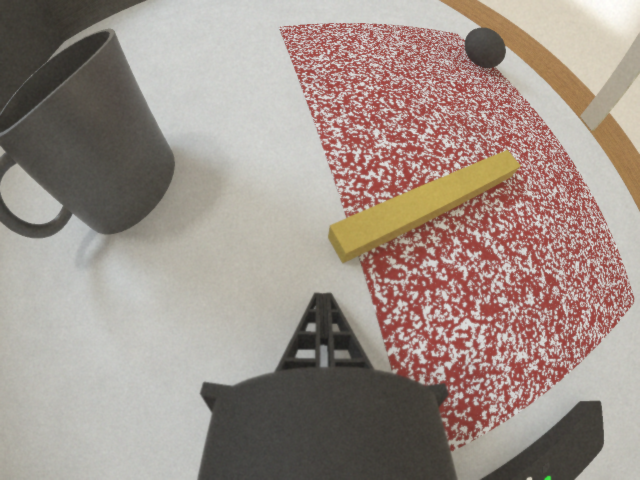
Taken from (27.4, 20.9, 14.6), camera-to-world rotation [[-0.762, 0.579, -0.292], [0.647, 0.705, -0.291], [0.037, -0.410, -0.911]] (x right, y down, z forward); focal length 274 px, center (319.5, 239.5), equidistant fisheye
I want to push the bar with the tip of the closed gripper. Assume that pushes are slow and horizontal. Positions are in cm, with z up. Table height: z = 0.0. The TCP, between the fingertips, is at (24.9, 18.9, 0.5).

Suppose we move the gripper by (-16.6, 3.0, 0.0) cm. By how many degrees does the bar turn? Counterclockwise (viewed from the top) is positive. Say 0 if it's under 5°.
0
